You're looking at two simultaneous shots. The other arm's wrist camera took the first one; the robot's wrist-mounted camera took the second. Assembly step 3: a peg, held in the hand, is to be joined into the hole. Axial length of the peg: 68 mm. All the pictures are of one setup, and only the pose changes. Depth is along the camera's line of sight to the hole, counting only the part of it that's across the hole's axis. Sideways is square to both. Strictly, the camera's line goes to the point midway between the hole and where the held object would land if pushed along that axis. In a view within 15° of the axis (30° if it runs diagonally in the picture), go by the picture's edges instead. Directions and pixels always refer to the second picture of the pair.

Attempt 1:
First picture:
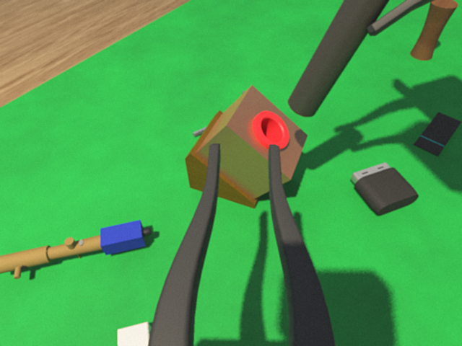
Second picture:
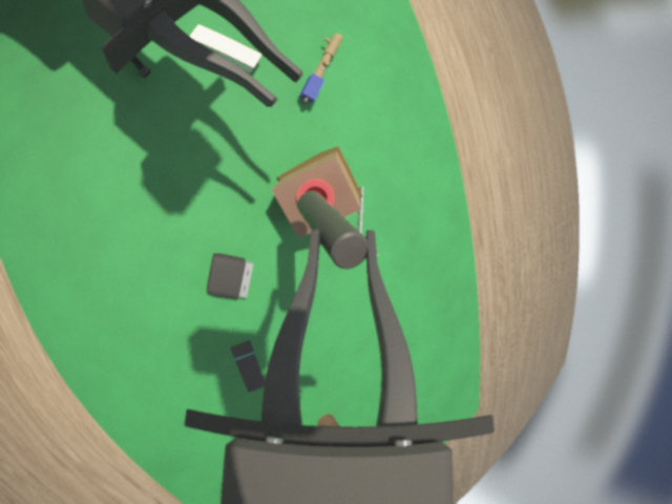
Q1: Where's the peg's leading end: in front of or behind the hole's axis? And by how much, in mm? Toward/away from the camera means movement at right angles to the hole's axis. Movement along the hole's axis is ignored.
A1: 4.4 mm in front

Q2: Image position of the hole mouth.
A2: [315, 198]

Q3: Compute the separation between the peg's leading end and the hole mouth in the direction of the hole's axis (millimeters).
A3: 28.3

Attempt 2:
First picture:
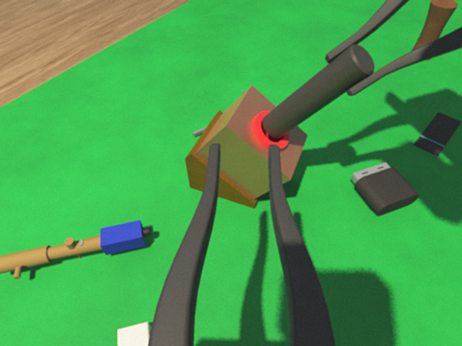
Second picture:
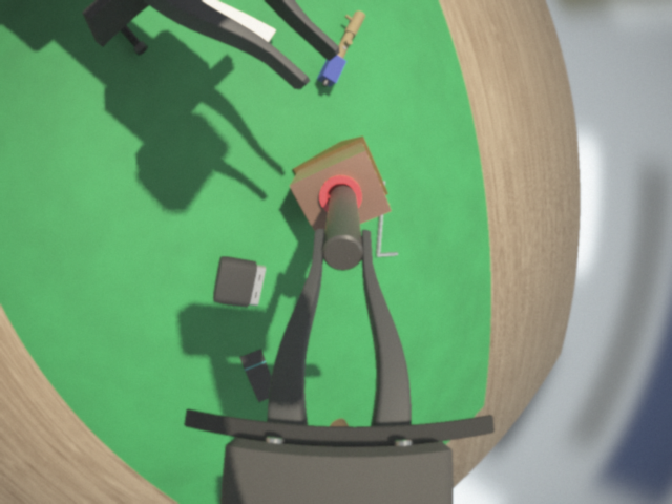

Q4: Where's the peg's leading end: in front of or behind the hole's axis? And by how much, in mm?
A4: 0.5 mm behind

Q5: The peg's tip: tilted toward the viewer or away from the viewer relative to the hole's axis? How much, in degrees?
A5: 0°

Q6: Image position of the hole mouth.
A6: [340, 197]

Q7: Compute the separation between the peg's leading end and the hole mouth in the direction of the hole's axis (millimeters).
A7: 0.2

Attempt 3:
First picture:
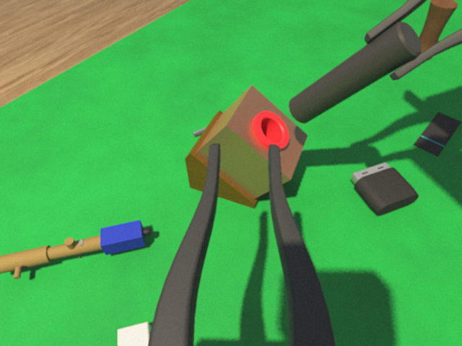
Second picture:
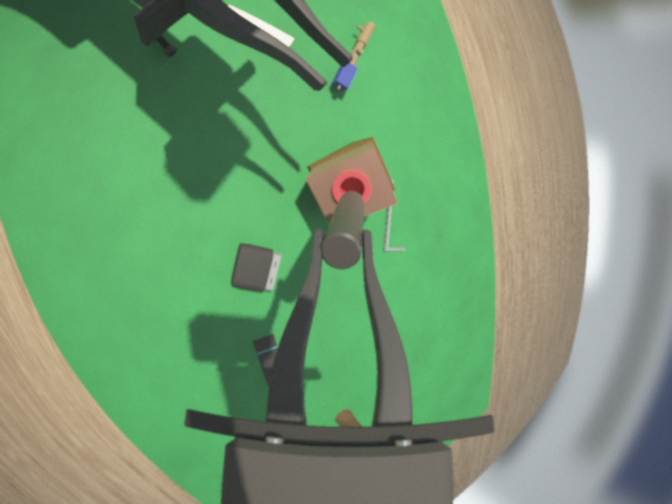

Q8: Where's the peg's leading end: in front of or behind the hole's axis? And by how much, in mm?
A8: 3.1 mm behind

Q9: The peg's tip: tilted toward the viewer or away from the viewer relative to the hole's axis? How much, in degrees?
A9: 2° away

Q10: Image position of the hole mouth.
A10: [351, 189]

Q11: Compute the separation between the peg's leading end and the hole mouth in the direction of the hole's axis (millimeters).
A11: 20.5
